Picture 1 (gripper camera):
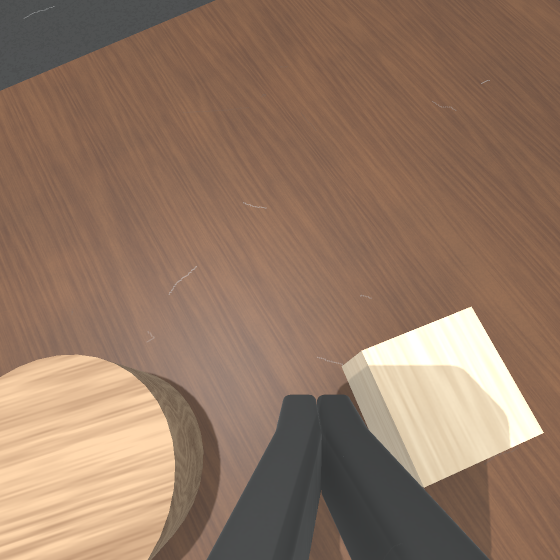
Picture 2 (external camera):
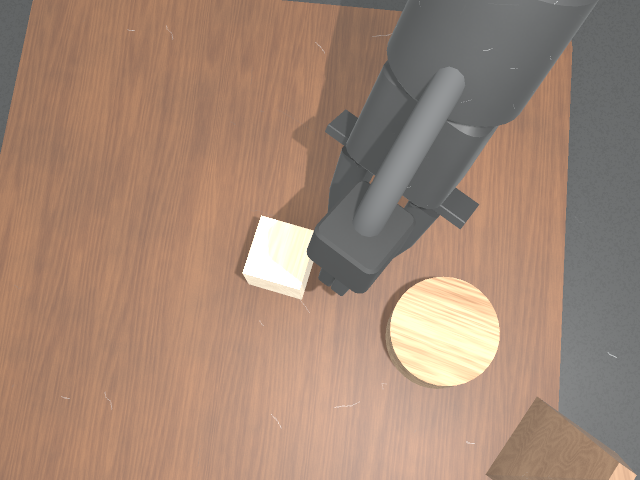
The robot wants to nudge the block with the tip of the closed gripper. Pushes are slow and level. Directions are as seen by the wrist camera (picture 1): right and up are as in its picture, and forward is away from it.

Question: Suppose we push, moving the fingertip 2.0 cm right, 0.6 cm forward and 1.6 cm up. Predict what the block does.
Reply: It slides, and turns clockwise by about 20° (seen from above).
